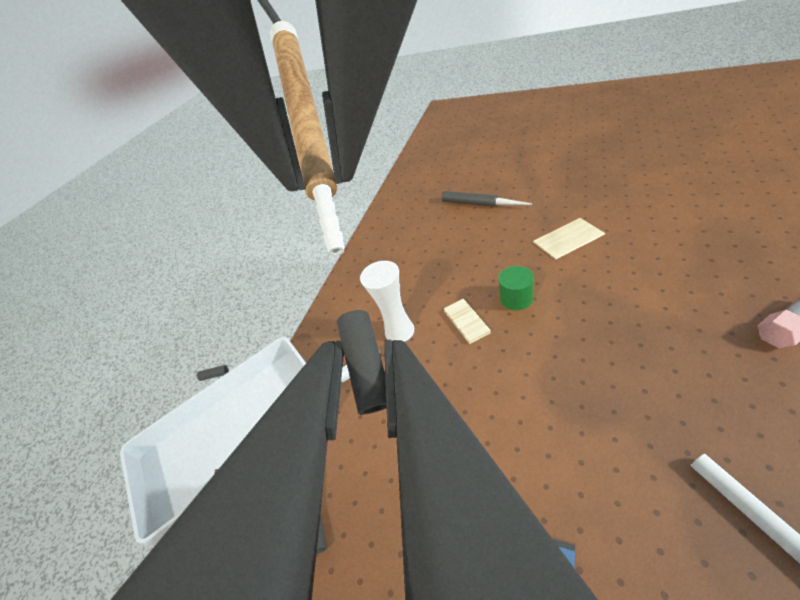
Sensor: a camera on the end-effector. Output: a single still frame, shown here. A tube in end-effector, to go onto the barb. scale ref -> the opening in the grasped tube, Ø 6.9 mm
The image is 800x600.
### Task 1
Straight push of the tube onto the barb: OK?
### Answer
Yes. It's lined up and straight, so slide it straight on.
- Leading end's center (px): [352, 317]
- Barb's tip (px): [336, 251]
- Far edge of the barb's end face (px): [337, 255]
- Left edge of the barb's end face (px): [328, 253]
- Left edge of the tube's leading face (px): [336, 321]
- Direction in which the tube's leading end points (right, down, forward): [-0.28, -0.86, 0.42]
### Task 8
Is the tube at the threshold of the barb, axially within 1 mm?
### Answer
No
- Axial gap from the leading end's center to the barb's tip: 24.4 mm
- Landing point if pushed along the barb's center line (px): [336, 251]
